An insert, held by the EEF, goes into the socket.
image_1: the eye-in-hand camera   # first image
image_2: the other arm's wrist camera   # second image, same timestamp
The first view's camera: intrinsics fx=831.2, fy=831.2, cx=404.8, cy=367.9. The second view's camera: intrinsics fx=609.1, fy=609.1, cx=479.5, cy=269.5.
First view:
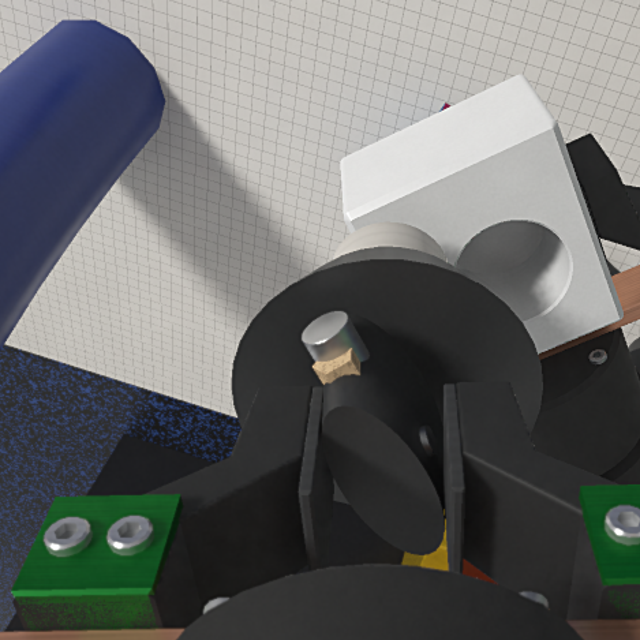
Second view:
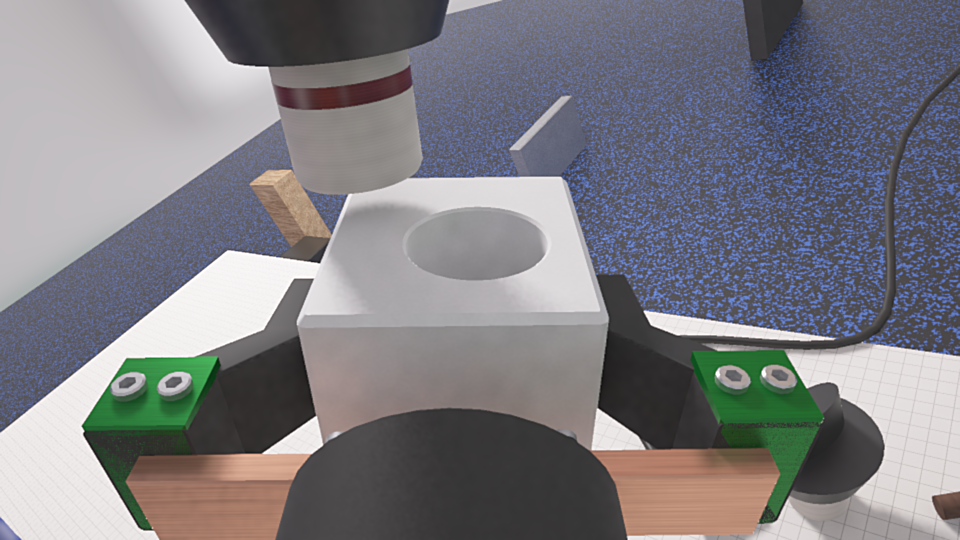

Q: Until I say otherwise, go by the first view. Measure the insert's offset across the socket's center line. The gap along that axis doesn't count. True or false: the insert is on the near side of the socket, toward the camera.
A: True

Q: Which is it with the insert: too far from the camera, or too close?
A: Too close to the camera, 14 mm.

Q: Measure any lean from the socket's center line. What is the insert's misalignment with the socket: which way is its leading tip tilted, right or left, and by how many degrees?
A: Right, 4 degrees

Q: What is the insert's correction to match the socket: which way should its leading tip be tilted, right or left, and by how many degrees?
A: Left, 4 degrees

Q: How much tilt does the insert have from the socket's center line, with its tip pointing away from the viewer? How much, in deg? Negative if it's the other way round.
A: 1

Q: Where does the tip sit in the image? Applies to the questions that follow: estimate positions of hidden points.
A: (389,274)

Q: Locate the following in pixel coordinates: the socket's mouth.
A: (512,275)

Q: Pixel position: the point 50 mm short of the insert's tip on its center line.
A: (387,406)

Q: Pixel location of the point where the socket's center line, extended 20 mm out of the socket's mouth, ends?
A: (529,318)

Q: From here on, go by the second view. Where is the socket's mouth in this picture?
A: (476,239)

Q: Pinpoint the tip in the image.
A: (360,170)

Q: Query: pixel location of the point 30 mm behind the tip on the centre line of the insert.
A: (333,27)

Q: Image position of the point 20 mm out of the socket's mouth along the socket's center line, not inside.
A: (475,146)

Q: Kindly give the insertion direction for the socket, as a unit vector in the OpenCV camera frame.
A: [0.01, 0.85, 0.53]

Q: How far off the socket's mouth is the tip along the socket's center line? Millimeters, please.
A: 8 mm

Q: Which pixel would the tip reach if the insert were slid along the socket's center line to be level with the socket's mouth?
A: (364,201)

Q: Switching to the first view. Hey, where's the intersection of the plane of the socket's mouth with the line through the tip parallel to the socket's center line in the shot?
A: (387,258)
